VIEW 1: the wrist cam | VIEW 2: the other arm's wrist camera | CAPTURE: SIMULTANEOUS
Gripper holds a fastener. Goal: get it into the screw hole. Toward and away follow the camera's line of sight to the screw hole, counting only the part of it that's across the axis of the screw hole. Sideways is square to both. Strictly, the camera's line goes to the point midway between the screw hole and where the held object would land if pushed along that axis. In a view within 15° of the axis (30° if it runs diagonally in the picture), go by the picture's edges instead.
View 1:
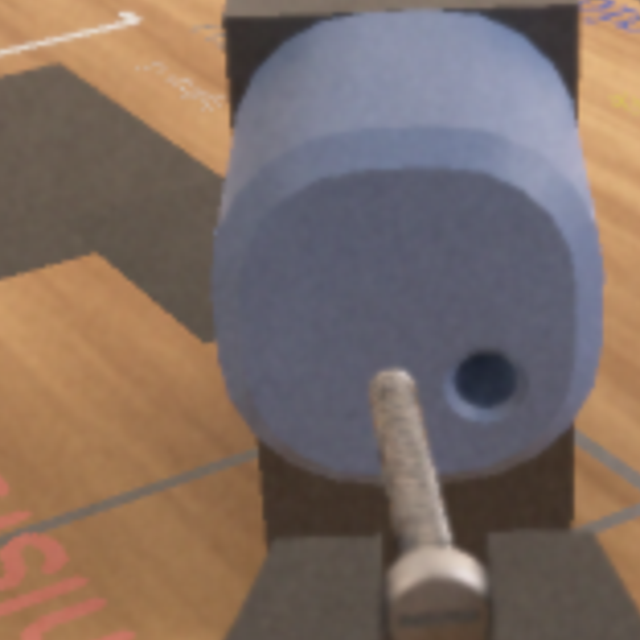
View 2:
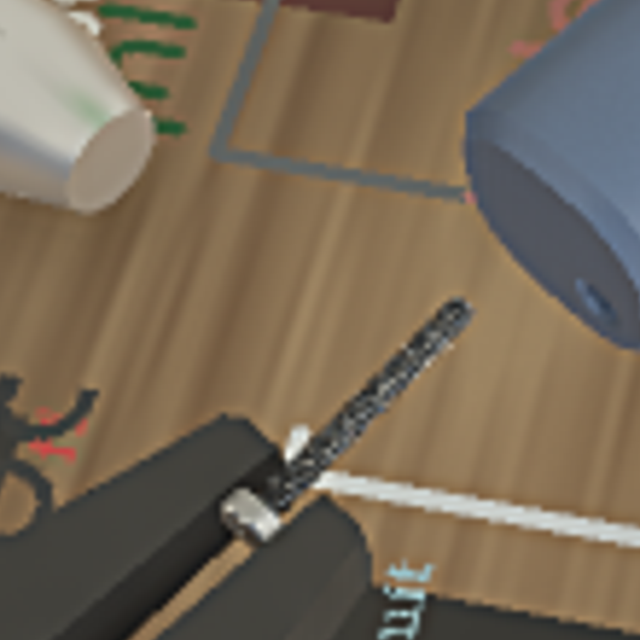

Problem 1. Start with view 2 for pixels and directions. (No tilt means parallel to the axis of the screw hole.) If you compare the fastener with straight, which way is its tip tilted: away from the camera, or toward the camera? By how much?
Away from the camera, 6 degrees
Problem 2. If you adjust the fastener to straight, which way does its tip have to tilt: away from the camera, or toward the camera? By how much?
Toward the camera, 6 degrees
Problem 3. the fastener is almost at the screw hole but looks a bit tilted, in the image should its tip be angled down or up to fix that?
its tip should be angled down.
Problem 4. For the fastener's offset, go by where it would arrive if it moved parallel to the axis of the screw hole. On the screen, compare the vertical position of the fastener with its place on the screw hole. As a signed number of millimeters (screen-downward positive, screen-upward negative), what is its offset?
-7.9 mm
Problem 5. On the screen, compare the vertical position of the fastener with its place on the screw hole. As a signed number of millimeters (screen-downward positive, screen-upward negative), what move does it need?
+7.9 mm
